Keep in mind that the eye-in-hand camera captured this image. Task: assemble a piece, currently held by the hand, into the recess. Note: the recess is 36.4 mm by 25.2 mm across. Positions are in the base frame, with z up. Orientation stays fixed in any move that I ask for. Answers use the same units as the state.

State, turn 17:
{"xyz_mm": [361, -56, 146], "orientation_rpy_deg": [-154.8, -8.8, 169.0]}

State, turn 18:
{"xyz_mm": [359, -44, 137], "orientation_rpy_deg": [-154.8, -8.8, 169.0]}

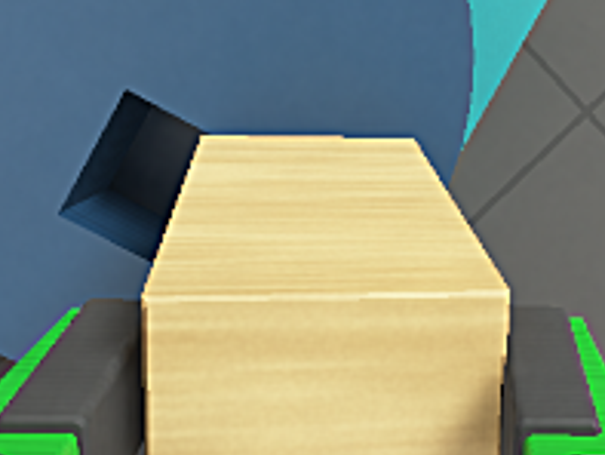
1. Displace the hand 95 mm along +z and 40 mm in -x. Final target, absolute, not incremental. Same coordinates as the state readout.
[319, -44, 232]
